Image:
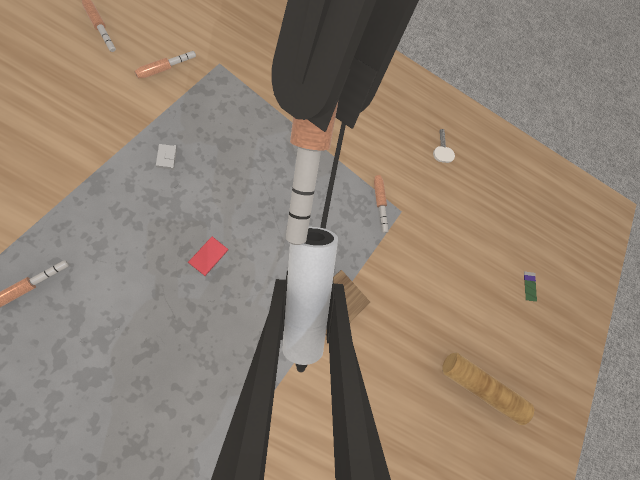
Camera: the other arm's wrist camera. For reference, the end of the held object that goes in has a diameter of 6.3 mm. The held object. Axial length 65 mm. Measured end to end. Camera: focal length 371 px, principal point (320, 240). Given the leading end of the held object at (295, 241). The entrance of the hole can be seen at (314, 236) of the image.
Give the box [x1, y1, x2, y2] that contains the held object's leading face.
[288, 238, 302, 245]
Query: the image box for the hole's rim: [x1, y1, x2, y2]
[304, 232, 324, 241]
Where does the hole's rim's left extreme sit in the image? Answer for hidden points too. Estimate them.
(304, 235)
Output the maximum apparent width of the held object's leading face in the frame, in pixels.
14 px
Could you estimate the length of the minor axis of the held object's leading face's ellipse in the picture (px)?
7 px
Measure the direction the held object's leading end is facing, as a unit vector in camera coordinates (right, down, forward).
[-0.16, 0.88, 0.45]
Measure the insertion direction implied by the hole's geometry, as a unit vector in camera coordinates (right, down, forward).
[-0.10, 0.90, 0.43]
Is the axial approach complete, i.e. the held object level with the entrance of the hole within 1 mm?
Yes
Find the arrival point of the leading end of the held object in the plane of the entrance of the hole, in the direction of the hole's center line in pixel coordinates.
(295, 242)
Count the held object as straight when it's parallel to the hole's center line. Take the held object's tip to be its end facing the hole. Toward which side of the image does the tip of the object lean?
Left
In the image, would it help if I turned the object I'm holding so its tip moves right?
Yes
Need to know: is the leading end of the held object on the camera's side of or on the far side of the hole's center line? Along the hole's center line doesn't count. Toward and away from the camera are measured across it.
Camera's side
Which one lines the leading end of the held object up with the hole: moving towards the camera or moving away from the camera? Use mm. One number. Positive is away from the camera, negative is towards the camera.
5.6
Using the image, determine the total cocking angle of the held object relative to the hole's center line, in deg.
3.8 degrees
